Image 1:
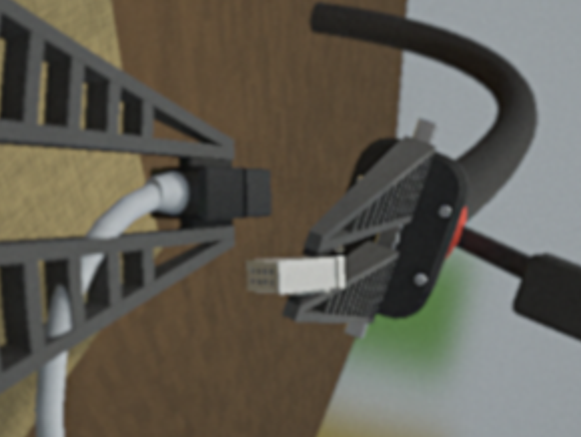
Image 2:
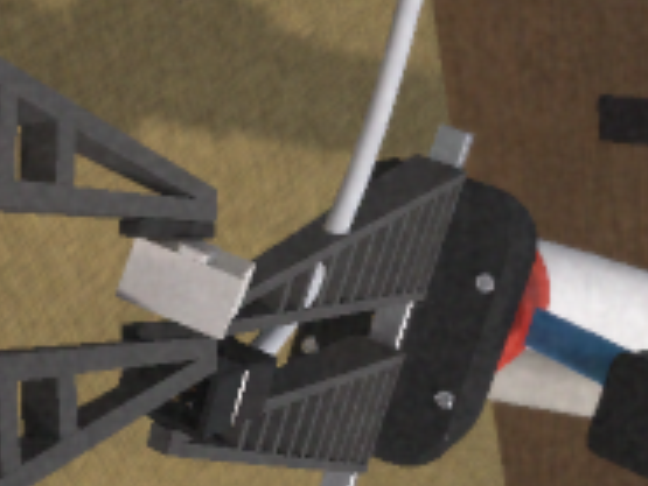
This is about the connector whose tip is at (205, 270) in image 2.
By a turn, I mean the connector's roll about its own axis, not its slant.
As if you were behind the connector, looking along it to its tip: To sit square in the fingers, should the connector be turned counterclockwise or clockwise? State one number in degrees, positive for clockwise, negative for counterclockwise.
-22
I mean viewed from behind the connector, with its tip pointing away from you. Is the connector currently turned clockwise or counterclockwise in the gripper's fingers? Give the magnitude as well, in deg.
clockwise, 22°
